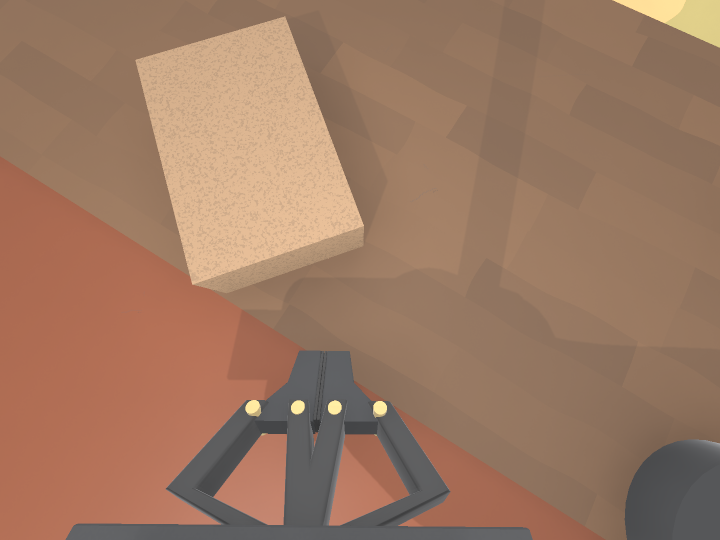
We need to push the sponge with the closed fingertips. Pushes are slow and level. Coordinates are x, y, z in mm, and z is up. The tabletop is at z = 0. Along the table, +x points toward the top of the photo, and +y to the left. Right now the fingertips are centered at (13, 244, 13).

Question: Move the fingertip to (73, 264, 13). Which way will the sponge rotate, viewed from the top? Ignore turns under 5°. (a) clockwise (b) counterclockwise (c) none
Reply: c
